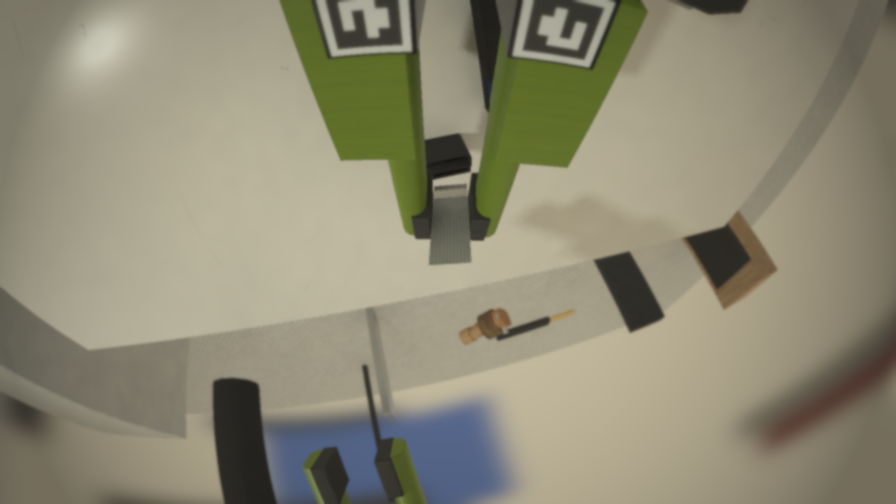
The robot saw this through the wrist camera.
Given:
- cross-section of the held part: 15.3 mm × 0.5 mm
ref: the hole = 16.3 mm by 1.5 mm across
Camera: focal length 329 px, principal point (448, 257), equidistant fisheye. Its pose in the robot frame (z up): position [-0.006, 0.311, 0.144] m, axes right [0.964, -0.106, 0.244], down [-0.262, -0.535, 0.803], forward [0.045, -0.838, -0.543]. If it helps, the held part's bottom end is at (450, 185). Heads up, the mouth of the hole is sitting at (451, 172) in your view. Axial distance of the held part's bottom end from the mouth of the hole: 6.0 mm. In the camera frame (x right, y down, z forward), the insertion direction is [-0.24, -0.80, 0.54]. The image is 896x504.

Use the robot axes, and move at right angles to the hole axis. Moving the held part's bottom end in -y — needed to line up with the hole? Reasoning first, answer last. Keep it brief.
Move right ≈ 2.5 mm, along [0.99, 0.16, 0.00]
Move away from the camera ≈ -1.9 mm, along [0.16, -0.99, 0.00]
y: 2.5 × 0.16 + -1.9 × -0.99 = 2.3 mm
=> no
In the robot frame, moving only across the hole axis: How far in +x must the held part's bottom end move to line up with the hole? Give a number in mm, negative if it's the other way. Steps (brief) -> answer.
Move right ≈ 2.5 mm, along [0.99, 0.16, 0.00]
Move away from the camera ≈ -1.9 mm, along [0.16, -0.99, 0.00]
x: 2.5 × 0.99 + -1.9 × 0.16 = 2.2 mm
=> 2.2
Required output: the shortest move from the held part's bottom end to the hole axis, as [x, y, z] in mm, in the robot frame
[2.2, 2.3, 0.0]
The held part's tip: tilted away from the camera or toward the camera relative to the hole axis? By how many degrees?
away, 14°
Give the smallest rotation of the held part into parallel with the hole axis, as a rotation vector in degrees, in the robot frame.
[12, 13, 0]
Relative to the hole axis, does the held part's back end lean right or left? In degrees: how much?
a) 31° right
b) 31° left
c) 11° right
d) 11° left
d
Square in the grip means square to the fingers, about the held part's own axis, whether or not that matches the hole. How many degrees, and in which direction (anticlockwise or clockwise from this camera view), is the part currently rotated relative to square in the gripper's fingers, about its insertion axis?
8°, anticlockwise
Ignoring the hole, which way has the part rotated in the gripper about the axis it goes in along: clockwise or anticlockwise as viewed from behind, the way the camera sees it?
anticlockwise
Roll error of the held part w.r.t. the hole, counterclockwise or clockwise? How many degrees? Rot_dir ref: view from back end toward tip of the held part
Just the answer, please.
counterclockwise, 1°
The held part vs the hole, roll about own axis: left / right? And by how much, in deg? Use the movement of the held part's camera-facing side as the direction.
left, 1°
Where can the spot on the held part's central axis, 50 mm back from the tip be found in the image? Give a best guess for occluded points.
(450, 263)
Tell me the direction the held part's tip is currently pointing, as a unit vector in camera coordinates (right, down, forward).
[0.01, -0.72, 0.70]
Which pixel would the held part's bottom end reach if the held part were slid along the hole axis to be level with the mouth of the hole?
(447, 177)
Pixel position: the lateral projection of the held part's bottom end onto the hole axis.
(454, 180)
